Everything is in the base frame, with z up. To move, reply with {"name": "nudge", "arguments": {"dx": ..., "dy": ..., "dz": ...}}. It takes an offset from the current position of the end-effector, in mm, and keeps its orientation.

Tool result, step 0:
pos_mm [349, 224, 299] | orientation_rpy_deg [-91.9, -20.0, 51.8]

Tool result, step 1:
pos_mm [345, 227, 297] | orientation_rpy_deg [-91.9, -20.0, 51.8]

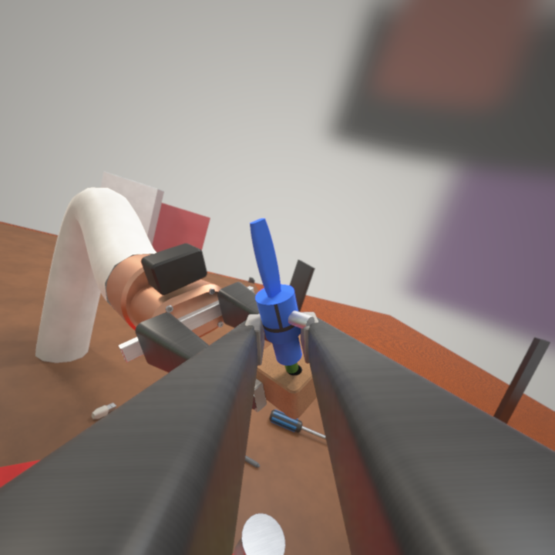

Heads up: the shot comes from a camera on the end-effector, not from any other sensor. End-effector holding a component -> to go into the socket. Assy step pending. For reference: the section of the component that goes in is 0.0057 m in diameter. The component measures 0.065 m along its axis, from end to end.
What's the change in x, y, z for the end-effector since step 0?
[-4, 3, -2]
